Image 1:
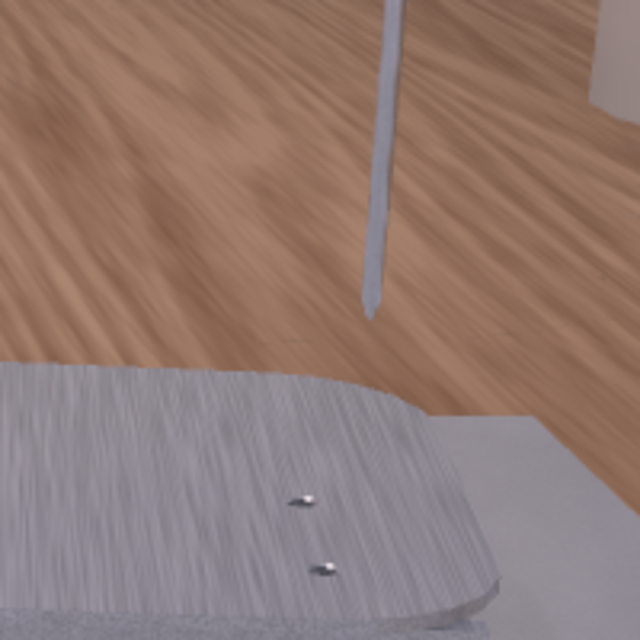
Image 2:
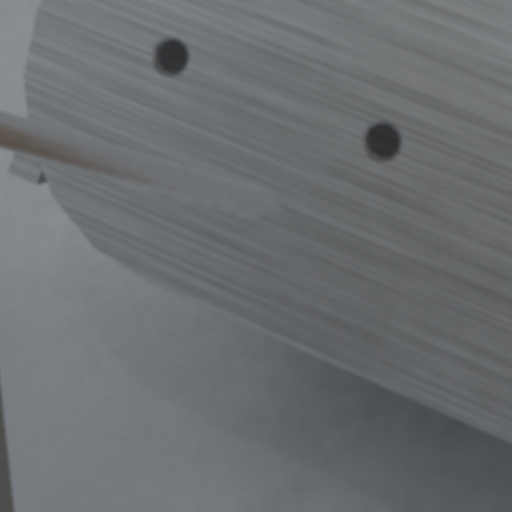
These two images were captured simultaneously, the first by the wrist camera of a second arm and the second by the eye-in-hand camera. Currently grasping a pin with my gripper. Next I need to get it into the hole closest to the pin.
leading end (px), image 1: (369, 319)
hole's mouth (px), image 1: (301, 501)
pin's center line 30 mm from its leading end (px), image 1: (388, 93)
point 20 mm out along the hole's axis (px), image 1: (316, 321)
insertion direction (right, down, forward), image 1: [-0.06, 0.95, 0.32]
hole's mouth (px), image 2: (382, 141)
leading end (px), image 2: (280, 209)
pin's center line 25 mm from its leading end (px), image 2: (46, 142)
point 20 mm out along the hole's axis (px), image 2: (342, 156)
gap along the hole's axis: 21 mm
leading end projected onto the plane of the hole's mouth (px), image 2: (330, 185)
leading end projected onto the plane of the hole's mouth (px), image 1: (352, 512)
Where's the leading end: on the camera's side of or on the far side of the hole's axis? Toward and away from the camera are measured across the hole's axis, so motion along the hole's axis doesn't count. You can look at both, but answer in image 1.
camera's side
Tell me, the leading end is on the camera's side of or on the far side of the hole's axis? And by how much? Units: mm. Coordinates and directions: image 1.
camera's side, 2 mm
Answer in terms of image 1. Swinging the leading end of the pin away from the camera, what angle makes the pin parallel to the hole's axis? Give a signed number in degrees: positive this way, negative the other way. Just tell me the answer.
-28.1
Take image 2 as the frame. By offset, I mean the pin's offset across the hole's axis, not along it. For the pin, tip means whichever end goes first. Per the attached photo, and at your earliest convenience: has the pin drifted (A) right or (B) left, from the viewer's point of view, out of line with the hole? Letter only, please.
B
